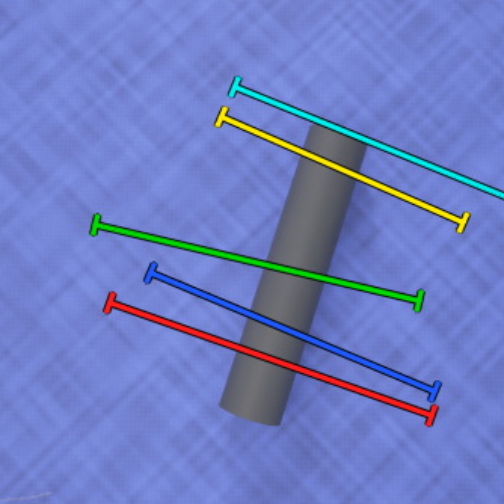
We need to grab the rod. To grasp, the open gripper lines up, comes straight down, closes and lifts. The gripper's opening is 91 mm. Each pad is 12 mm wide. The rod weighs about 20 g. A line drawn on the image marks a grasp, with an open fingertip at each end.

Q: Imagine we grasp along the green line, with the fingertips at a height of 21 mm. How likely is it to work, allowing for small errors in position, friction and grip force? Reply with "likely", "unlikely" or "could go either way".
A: unlikely
